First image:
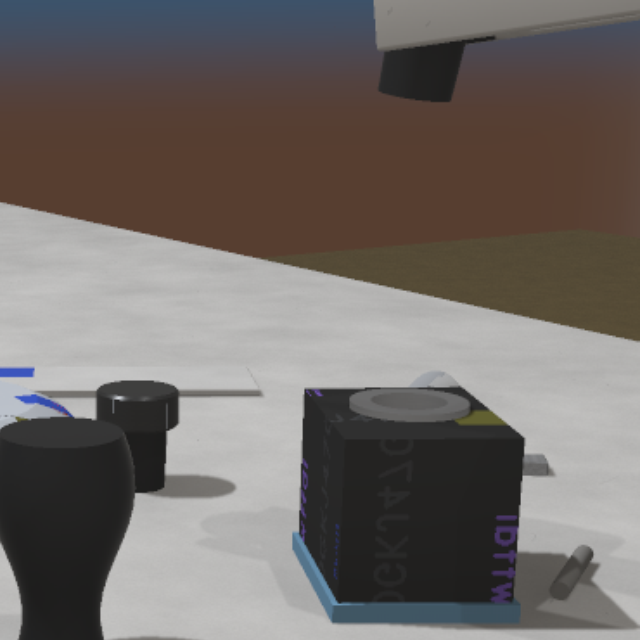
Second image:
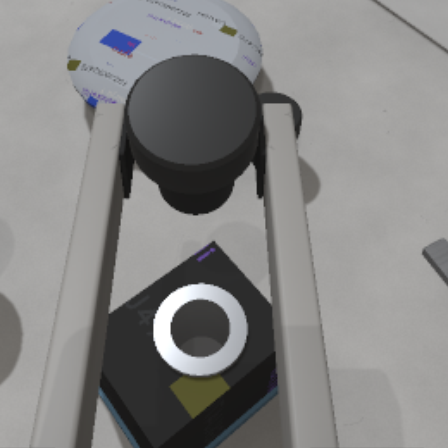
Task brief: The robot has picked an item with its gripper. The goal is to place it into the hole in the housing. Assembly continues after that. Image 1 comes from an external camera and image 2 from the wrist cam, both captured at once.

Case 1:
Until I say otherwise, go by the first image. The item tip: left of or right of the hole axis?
Left
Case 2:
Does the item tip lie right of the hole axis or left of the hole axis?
Left
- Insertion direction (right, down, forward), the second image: [0.00, 0.66, 0.75]
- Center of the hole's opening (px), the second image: (200, 327)
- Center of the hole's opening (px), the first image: (409, 400)
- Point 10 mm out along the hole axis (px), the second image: (199, 314)
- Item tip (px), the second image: (196, 179)
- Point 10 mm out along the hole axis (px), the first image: (411, 364)
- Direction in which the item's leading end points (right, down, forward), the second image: [0.00, 0.52, 0.85]
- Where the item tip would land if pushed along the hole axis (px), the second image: (200, 318)
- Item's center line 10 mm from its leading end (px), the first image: (422, 56)
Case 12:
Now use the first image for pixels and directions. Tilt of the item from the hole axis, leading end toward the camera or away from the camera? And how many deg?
Away, 4°
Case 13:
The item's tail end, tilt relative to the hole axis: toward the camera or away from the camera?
Toward
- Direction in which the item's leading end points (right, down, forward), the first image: [-0.10, 0.93, 0.35]
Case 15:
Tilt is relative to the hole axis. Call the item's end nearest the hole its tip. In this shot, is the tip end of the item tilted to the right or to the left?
It's tilted to the left.
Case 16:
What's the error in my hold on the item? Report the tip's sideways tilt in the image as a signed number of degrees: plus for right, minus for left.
-9°
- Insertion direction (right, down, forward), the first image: [0.02, 0.97, 0.25]
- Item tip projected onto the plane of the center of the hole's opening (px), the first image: (398, 399)
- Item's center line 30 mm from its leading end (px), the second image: (192, 116)
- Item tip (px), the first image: (414, 95)
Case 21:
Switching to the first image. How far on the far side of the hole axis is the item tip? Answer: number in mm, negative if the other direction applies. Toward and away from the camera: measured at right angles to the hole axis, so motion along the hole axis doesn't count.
1.4
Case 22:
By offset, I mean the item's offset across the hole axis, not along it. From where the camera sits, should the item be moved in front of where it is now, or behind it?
in front
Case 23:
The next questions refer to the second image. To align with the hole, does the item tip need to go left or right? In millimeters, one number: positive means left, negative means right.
0.2
